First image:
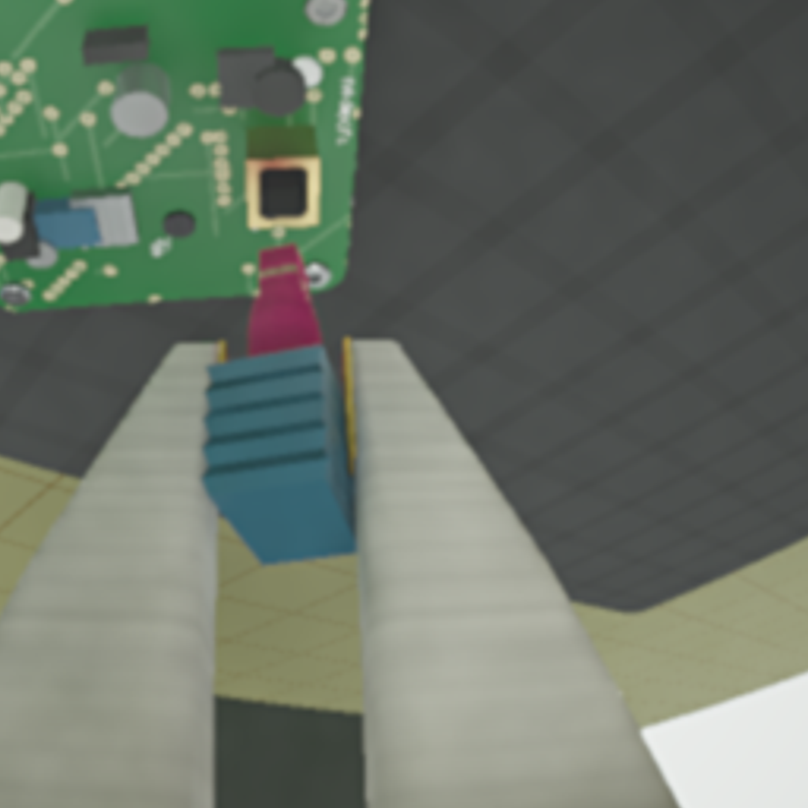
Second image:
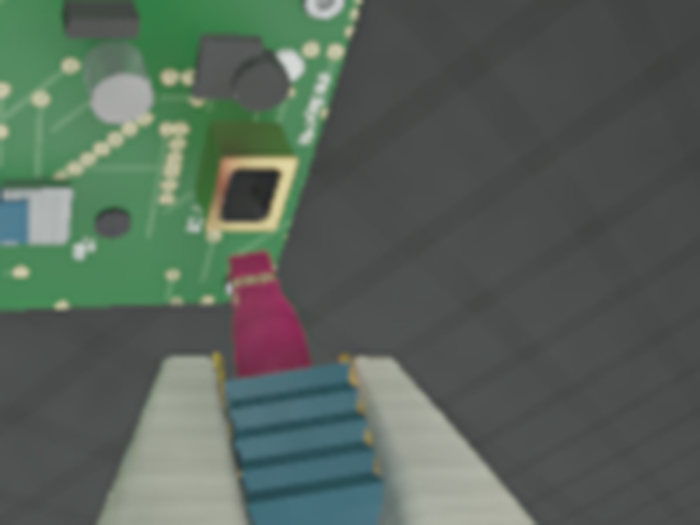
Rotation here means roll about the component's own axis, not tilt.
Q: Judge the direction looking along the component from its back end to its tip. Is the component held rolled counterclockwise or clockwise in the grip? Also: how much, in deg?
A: counterclockwise, 13.7°

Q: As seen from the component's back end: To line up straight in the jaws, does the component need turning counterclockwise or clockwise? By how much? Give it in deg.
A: clockwise, 13.7°

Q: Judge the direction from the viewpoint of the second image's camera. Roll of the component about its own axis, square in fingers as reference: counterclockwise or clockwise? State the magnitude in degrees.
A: counterclockwise, 13.7°
